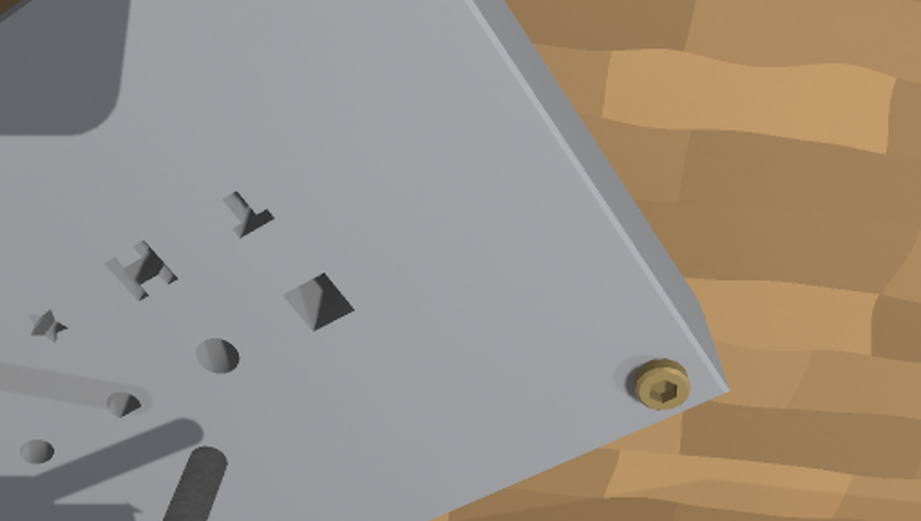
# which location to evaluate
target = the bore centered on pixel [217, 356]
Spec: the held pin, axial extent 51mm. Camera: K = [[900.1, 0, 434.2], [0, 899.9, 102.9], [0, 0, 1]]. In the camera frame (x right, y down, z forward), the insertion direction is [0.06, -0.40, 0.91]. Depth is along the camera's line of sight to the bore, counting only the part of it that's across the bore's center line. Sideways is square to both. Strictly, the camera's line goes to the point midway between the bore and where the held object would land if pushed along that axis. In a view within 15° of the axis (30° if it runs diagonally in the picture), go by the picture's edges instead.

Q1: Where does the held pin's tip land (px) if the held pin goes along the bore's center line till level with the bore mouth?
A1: (225, 415)

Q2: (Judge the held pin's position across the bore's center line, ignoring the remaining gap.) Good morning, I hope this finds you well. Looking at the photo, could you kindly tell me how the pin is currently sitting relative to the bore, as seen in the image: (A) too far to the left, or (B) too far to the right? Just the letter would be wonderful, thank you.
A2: B

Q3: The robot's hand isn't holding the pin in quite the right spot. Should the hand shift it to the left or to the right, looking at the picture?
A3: It should shift it to the left.

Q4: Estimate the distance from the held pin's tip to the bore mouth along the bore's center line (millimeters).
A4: 6.7

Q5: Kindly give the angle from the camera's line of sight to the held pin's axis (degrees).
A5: 48

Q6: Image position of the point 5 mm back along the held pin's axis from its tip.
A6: (193, 498)

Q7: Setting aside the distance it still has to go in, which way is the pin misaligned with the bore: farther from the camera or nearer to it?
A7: Farther

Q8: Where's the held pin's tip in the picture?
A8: (208, 461)

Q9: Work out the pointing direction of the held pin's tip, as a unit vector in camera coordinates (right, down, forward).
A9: [0.07, -0.39, 0.92]

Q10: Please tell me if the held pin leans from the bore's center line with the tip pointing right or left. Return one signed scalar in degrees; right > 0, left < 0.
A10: +1

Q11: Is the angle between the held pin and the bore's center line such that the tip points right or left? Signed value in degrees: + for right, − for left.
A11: +1

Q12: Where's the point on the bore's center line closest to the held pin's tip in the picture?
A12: (199, 399)
